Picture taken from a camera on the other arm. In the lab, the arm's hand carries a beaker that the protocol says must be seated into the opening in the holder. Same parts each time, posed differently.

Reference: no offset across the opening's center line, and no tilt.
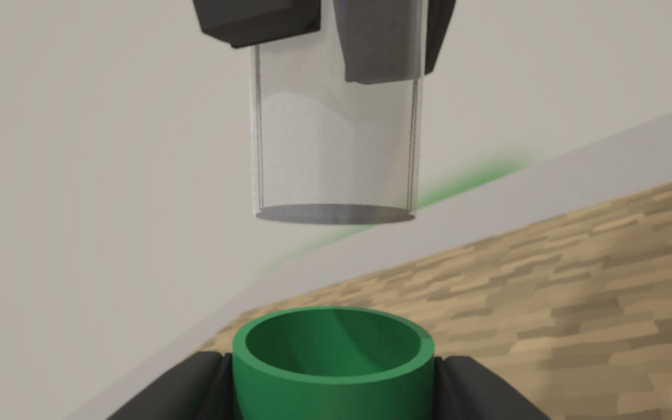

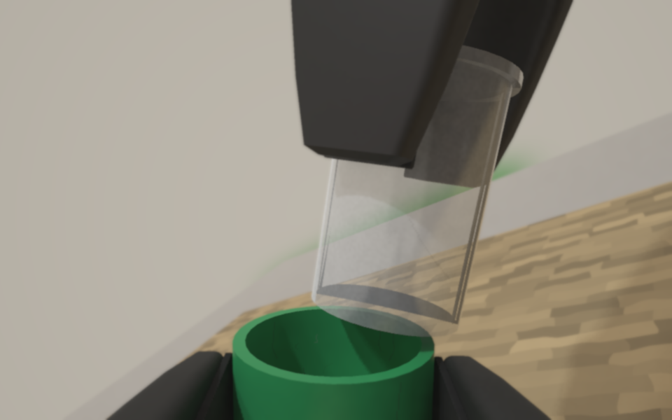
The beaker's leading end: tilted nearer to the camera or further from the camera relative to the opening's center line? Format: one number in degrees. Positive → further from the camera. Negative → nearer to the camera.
-2
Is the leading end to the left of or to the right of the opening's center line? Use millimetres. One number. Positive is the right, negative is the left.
10
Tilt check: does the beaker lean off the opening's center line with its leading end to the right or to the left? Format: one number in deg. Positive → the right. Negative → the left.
-9
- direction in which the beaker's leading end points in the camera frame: [-0.17, 0.98, 0.07]

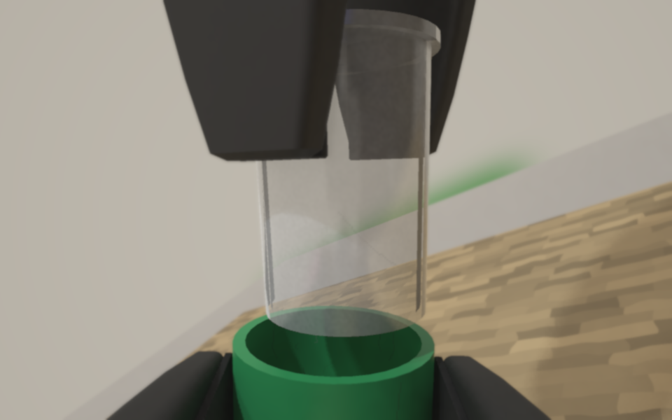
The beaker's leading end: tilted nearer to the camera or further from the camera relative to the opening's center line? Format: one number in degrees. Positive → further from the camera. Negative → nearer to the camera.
0
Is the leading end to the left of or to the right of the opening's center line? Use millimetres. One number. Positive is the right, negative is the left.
2
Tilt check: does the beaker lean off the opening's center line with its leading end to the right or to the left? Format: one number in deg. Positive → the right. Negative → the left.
2
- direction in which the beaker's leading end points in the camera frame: [0.03, 0.99, 0.11]

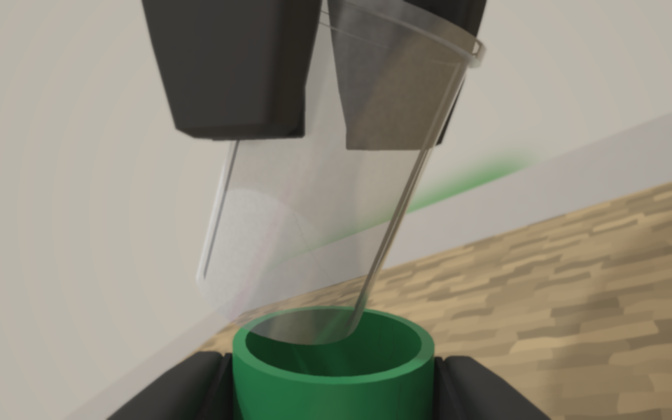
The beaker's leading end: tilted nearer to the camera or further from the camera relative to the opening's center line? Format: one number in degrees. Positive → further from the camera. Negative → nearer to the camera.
12
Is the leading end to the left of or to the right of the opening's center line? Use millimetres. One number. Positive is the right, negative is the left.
-10
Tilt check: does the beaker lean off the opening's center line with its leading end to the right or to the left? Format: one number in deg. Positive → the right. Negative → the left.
-17
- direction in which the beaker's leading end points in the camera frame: [-0.32, 0.91, 0.28]

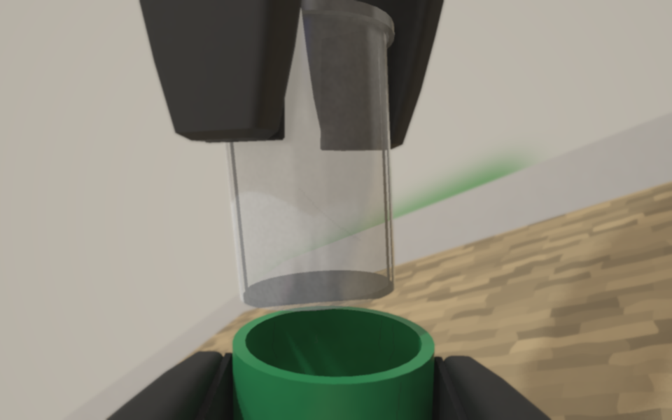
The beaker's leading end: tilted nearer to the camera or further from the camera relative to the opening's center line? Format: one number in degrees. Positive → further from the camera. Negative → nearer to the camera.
-3
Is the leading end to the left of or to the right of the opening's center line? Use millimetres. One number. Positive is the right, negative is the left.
-3
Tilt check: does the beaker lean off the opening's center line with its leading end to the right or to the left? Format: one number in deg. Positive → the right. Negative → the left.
5
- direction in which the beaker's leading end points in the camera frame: [0.07, 1.00, 0.06]

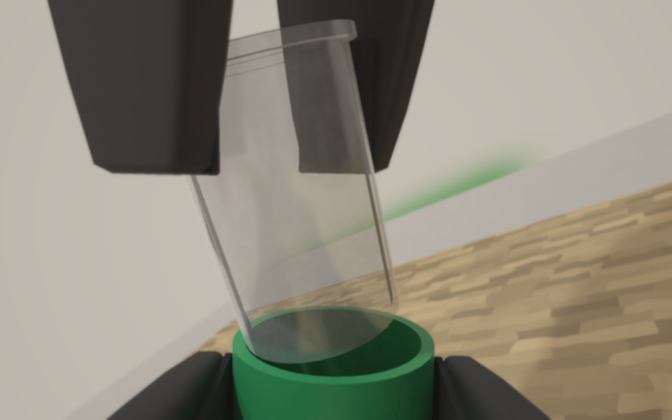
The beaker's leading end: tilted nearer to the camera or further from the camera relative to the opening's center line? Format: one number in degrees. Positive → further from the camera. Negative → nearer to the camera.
11
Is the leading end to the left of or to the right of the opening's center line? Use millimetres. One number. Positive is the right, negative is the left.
-2
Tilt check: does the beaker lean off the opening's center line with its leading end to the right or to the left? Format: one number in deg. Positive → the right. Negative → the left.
14
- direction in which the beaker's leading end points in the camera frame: [0.24, 0.93, 0.28]

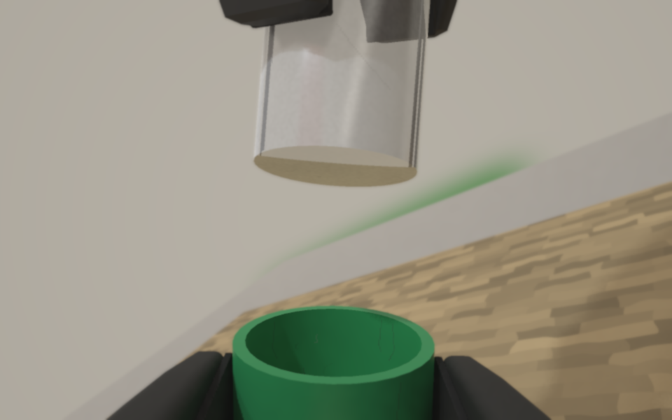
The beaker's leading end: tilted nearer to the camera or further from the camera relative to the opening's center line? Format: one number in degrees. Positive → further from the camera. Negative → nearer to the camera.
-14
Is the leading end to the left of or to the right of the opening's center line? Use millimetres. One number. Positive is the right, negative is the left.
0
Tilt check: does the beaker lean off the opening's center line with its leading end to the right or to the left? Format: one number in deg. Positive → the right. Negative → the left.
-4
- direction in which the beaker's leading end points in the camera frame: [-0.08, 0.99, -0.13]

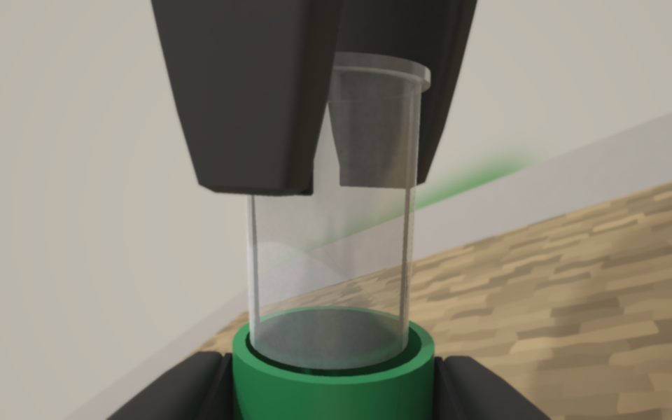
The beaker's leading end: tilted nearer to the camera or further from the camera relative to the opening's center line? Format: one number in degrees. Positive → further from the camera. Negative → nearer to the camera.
0
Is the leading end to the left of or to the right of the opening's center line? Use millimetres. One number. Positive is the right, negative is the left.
-1
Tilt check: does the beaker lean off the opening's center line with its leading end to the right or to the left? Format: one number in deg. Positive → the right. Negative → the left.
0
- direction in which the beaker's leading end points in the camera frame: [-0.01, 0.99, 0.10]
